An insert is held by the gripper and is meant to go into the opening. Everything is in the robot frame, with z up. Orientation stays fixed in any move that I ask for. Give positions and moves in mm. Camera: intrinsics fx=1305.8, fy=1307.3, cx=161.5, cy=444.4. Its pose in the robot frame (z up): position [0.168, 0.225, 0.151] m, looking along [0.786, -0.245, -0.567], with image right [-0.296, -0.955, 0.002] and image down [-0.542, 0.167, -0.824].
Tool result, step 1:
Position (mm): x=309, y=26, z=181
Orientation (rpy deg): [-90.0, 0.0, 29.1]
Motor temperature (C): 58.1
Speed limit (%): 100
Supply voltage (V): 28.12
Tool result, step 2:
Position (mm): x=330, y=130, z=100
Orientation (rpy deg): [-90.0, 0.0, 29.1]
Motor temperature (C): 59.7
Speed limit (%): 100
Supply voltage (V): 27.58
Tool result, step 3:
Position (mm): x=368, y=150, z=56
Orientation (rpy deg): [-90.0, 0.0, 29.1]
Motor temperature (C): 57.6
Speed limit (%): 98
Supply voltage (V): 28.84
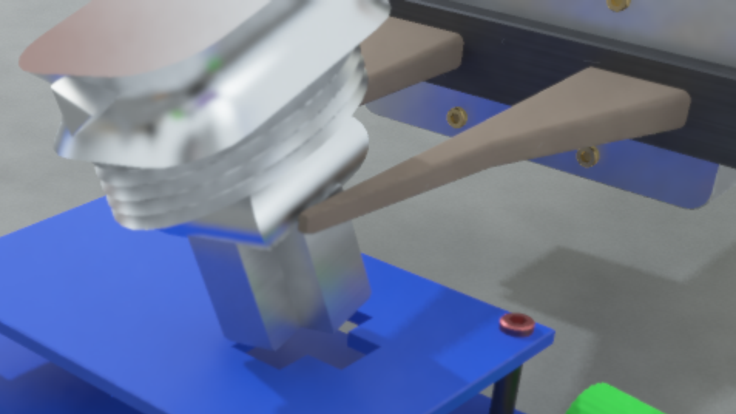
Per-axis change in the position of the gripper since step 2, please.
x=38, y=20, z=-44
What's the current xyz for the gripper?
x=368, y=150, z=56
